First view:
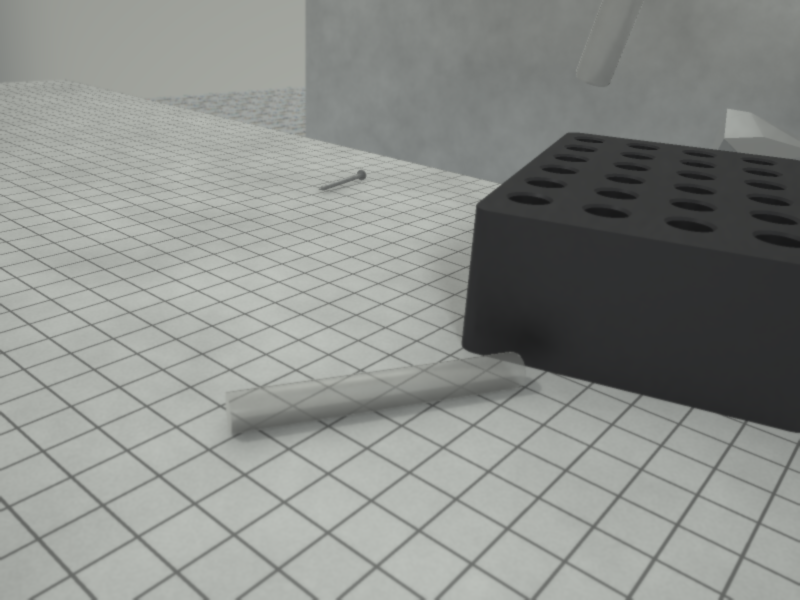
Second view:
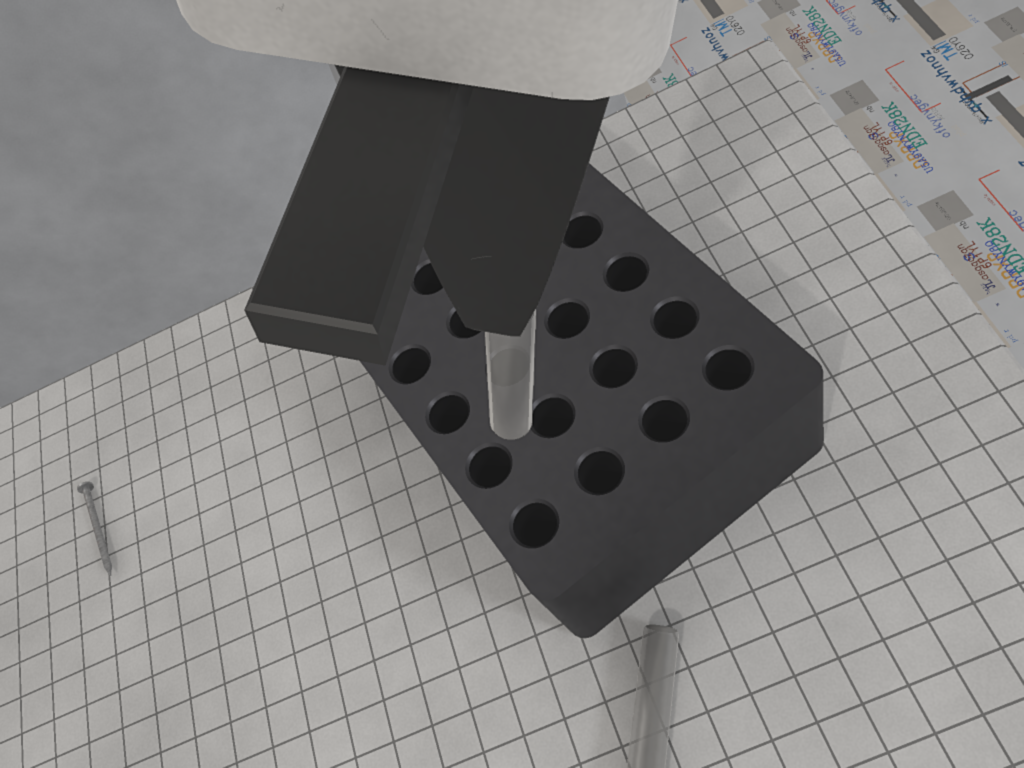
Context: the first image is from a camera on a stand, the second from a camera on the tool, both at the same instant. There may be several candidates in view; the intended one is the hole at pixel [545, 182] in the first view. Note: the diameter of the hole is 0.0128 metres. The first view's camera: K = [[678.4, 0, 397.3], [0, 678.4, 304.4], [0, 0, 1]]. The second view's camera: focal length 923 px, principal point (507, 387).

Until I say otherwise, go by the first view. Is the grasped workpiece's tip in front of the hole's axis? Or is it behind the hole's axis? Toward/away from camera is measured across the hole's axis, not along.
In front

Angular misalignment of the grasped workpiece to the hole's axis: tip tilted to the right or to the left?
Left

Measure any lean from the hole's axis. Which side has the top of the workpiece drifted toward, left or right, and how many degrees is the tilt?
Right, 12°

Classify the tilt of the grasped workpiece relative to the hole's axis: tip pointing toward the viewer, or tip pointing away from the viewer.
Away

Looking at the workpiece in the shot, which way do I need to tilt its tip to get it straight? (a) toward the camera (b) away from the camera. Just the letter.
a

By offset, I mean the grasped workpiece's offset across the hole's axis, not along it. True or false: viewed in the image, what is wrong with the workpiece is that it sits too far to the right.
True
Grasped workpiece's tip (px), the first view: (591, 80)
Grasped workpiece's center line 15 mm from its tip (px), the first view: (612, 28)
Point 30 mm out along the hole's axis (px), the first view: (559, 90)
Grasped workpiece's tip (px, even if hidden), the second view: (510, 422)
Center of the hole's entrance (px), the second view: (488, 465)
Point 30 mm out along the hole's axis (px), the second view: (453, 422)
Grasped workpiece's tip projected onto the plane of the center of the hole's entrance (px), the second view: (546, 473)
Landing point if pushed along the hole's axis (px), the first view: (572, 197)
